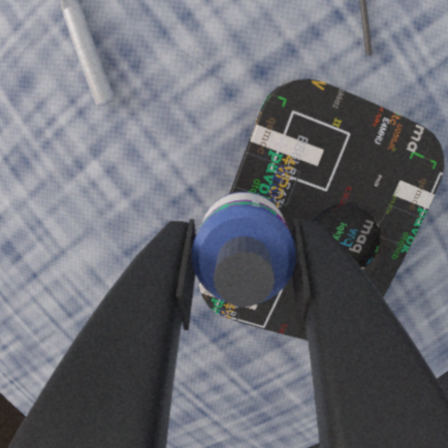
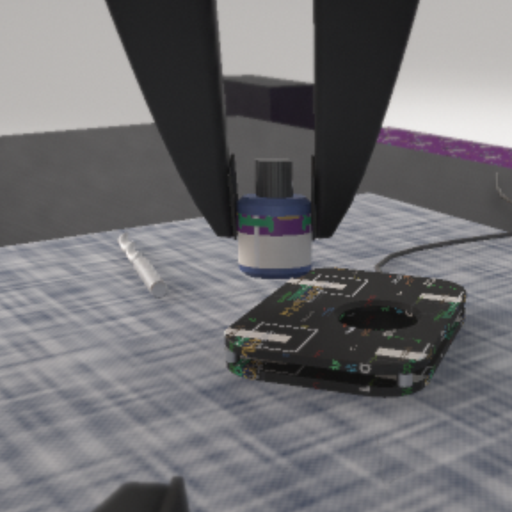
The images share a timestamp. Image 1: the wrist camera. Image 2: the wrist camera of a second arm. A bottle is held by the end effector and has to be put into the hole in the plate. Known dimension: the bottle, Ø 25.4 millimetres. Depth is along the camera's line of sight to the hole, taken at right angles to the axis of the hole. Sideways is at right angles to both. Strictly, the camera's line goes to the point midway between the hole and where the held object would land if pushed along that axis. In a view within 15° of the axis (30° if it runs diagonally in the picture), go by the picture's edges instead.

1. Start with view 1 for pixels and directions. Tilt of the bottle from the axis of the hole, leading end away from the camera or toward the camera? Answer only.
away

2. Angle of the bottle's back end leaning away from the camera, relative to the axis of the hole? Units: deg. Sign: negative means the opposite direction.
-6

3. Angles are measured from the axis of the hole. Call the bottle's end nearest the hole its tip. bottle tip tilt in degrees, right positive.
-2

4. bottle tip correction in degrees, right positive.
2

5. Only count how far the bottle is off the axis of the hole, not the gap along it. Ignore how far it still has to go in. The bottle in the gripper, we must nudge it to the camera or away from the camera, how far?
Away from the camera, 21.7 mm.

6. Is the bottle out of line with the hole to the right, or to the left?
left

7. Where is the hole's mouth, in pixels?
[345, 244]

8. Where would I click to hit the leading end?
[243, 231]

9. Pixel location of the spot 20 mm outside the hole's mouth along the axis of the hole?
[361, 270]

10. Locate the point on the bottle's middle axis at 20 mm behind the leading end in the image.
[243, 252]

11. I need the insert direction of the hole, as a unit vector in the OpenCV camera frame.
[0.01, -0.24, 0.97]

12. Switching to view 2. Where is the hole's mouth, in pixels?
[378, 314]

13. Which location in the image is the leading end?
[275, 273]

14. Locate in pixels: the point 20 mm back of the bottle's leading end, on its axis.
[274, 215]

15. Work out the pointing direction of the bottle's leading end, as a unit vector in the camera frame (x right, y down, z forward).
[-0.03, 0.95, 0.31]

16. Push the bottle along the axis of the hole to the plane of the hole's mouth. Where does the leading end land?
[276, 304]

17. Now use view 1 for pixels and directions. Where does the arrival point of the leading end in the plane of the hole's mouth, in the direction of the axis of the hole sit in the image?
[243, 218]
